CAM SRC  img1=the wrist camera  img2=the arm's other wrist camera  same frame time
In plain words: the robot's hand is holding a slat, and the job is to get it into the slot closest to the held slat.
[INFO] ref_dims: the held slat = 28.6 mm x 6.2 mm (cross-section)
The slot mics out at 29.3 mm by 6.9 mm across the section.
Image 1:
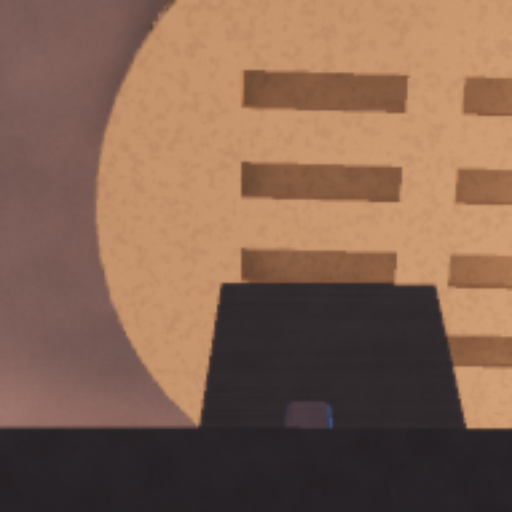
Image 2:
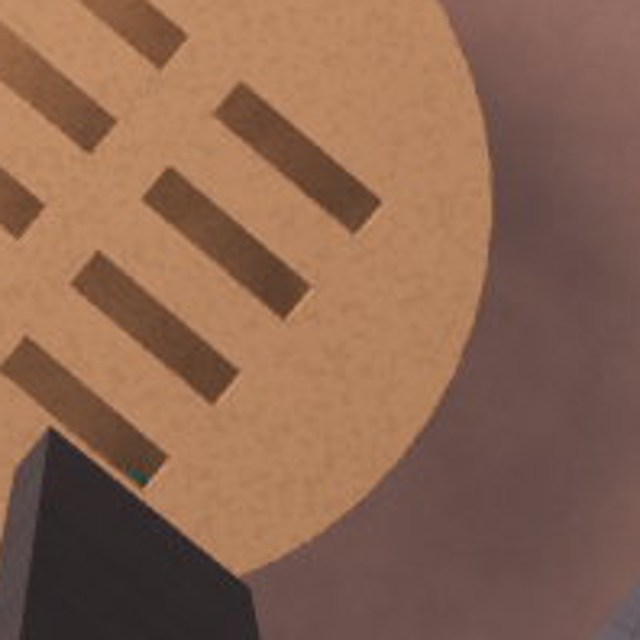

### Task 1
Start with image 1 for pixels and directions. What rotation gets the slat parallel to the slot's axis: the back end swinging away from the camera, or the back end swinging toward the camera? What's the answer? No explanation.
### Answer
Toward
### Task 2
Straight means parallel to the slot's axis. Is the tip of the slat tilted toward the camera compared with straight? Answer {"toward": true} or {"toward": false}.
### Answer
{"toward": true}
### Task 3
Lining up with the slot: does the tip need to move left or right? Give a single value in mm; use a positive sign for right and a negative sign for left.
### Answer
-1
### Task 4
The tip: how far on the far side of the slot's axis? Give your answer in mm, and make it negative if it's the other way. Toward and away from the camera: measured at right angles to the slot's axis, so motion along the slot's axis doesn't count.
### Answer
-4
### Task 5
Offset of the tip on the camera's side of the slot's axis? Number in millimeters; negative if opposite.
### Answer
4
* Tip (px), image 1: [328, 303]
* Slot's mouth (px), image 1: [321, 182]
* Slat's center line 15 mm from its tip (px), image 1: [329, 360]
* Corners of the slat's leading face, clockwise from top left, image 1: [221, 282], [435, 283], [433, 323], [222, 323]
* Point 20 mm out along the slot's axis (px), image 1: [322, 222]
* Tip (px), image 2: [132, 528]
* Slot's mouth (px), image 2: [156, 329]
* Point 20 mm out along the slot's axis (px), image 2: [156, 375]
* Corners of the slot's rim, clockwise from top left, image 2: [97, 249], [243, 373], [214, 408], [68, 284]
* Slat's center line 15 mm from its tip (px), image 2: [133, 593]
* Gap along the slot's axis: 59 mm
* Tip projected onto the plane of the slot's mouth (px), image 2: [138, 347]
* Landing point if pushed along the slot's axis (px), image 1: [323, 161]
